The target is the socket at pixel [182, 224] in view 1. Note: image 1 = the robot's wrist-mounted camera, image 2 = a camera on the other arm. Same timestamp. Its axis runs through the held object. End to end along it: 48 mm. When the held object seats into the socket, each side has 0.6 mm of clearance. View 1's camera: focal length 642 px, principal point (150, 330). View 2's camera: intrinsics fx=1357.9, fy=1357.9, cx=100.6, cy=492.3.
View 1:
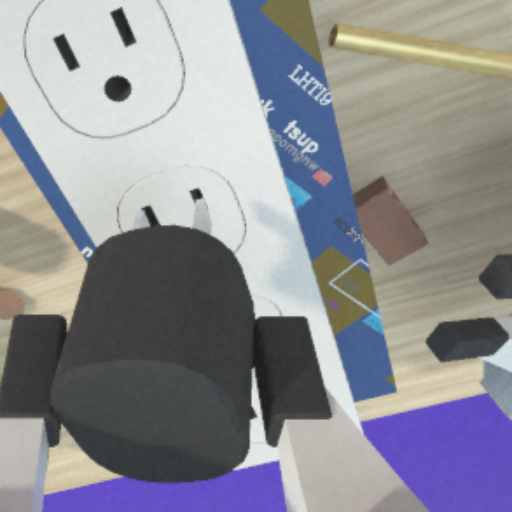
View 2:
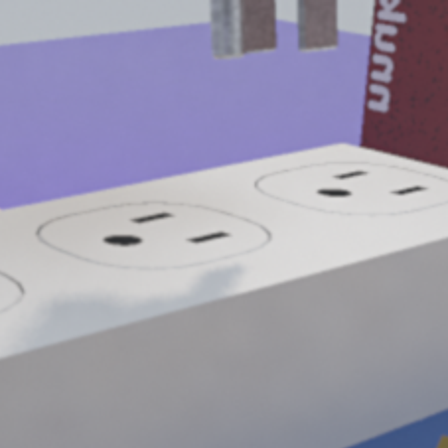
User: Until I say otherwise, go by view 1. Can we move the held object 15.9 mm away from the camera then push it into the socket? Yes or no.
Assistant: No. Tilt the held object's tail end 9.0° right, pivoting on its leading end. Roll it 3.3° counterclockwise, as seen from its tail end. Then make that move, and slide it straight in.
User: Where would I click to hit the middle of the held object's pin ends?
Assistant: (182, 234)
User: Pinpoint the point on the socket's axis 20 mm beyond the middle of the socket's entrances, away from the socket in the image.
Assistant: (186, 277)
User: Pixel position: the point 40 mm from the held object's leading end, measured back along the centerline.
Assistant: (156, 389)
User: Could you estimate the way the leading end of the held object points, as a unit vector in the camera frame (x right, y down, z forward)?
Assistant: [0.14, -0.75, 0.65]
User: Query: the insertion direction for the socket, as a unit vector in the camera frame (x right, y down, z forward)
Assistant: [-0.02, -0.72, 0.69]
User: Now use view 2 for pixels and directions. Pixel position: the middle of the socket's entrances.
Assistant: (153, 233)
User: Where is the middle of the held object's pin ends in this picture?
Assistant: (260, 54)
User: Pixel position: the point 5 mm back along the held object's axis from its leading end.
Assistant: (259, 17)
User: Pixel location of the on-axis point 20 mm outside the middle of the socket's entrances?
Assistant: (158, 93)
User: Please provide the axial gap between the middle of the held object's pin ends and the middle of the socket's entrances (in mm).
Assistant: 24.4 mm
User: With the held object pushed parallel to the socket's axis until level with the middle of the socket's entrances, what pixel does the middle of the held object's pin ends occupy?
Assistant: (249, 222)
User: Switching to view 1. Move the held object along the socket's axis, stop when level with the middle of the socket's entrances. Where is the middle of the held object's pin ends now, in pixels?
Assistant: (176, 170)
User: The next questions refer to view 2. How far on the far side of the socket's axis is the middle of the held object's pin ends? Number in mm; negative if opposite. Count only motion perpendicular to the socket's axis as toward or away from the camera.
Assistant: 7.4
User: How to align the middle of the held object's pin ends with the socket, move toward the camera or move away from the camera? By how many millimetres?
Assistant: Toward, 7.4 mm
